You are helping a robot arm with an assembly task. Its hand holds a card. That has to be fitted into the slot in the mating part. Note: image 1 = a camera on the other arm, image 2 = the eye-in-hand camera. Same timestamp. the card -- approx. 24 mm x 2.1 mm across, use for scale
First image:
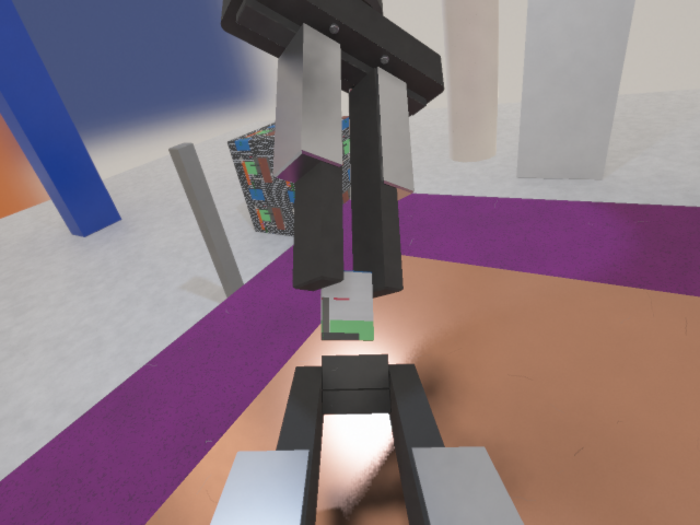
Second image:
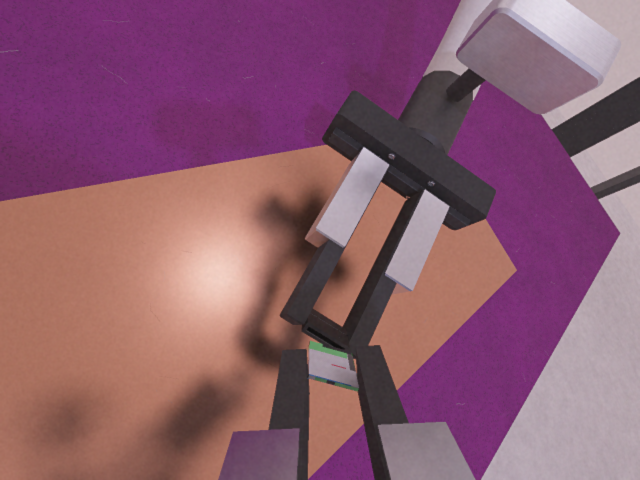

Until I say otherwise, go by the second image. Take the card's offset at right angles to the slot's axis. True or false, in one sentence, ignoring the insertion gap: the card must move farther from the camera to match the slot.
False, it must not move farther from the camera.
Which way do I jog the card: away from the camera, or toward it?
toward
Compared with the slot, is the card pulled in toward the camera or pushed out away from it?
Pushed out
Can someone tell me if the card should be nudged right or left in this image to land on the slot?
It should be nudged left.
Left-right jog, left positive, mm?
2.1 mm
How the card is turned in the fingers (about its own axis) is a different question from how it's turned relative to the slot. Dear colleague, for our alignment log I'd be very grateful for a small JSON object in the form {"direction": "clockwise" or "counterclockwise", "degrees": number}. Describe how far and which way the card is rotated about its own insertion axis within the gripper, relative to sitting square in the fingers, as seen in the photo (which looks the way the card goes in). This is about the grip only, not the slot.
{"direction": "clockwise", "degrees": 20}
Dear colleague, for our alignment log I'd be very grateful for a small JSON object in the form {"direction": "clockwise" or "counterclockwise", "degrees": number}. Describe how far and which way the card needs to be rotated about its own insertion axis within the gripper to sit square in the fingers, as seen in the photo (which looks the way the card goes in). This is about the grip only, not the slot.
{"direction": "counterclockwise", "degrees": 20}
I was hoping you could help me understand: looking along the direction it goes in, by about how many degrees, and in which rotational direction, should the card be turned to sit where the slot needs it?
17° clockwise
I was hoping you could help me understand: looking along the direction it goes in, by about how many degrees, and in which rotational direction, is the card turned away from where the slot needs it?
17° counterclockwise
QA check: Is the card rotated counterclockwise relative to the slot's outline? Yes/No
Yes
